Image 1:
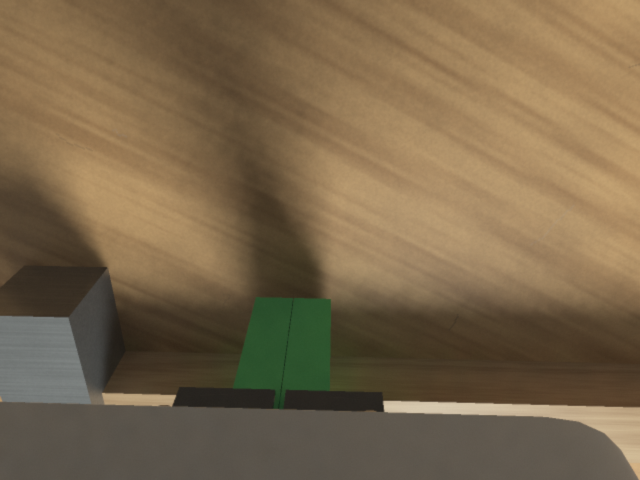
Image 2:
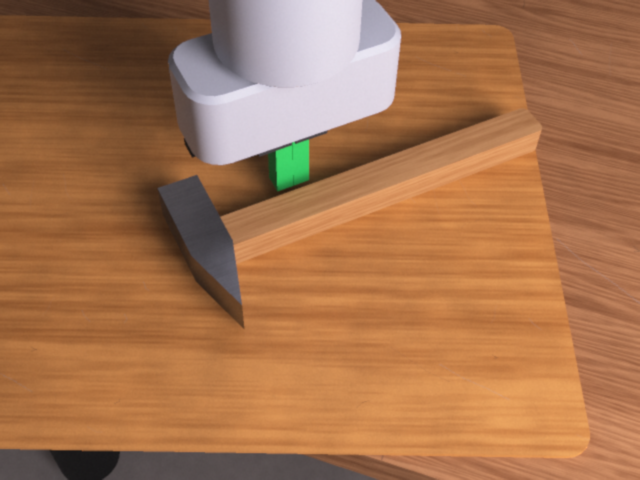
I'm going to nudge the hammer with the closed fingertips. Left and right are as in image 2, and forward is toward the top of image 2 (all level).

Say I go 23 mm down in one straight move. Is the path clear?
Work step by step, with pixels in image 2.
Path of the gripper's tip: [289, 180] to [289, 205]
Height above the table: 5 mm to -19 mm
After 6 mm, a finger hits the table at [287, 179].
Answer: No.
